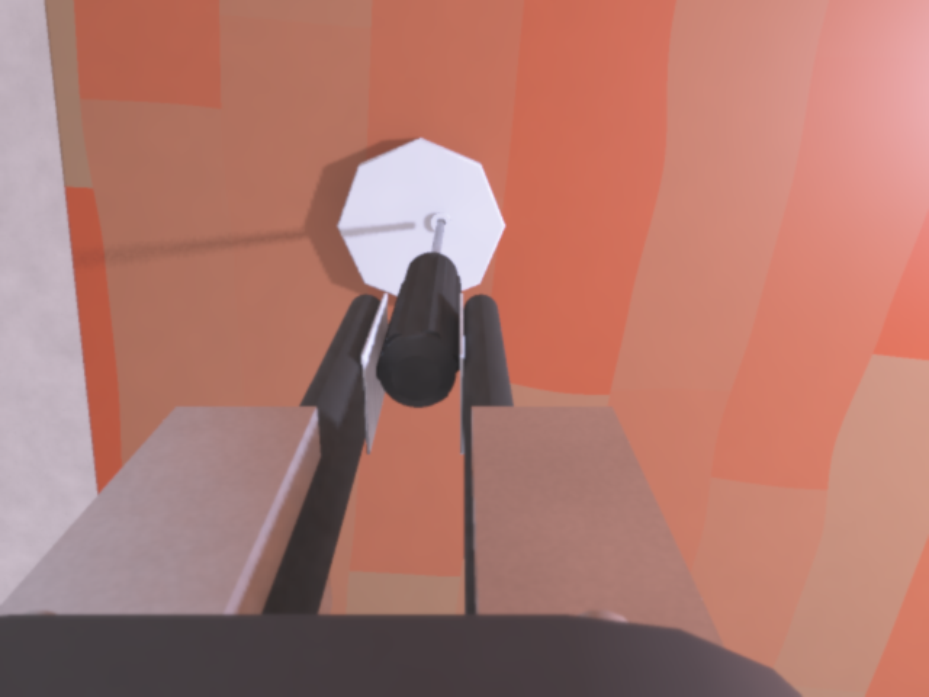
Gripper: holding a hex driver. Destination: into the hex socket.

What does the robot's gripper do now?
It's lined up and straight, so push it straight in.
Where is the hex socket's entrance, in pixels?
[440, 222]
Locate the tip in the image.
[440, 225]
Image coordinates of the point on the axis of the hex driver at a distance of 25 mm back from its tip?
[438, 237]
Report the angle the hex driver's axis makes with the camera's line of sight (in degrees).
11
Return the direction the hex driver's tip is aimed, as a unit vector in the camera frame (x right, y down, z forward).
[0.00, -0.34, 0.94]
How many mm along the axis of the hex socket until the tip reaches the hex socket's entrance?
Hard to tell from nearly end-on: roughly 0 to 26 mm. A look from the side would settle it.
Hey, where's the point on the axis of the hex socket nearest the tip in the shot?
[440, 224]
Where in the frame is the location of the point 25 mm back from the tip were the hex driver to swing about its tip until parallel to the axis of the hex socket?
[438, 237]
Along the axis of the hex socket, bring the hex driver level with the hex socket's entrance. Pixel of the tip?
[440, 222]
